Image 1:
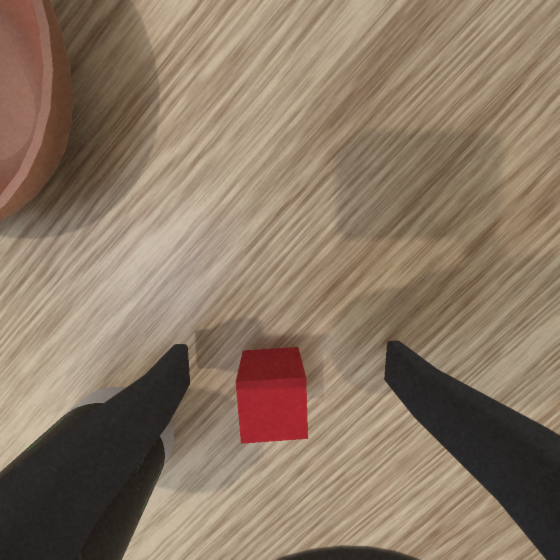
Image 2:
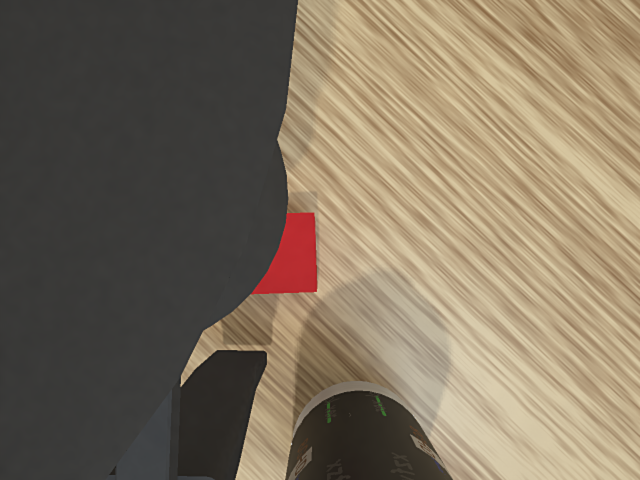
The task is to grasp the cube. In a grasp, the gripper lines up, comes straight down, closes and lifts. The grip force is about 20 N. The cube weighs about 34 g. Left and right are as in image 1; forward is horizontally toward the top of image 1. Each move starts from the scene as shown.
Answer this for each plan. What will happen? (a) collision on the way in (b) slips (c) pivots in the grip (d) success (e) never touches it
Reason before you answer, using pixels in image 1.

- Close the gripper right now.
Open fingertips: (189, 365) and (385, 361)
Their height above the table: 1.8 cm
Way in: clear.
The fingers overlap it by 1.6 cm from their tips.
Width at the pads: 3.3 cm
Once gripped, the pads press on it head-on.
Weight: about 34 g
Center of mass: (272, 390), 1.3 cm horizontally from the middle of where it's gripped
The pads can hold that.
Answer: d

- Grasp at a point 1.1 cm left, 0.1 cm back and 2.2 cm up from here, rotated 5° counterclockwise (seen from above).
Open fingertips: (149, 400) and (382, 378)
Their height above the table: 4.0 cm
Way in: clear.
Between the pads: nothing. They close 0.6 cm short of it.
Answer: e

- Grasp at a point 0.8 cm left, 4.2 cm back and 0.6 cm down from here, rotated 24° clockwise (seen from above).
Open fingertips: (188, 393) and (353, 454)
Their height above the table: 1.2 cm
Way in: clear.
The fingers overlap it by 2.1 cm from their tips.
They meet a corner or a slope.
That's too steep for friction to hold.
Answer: b
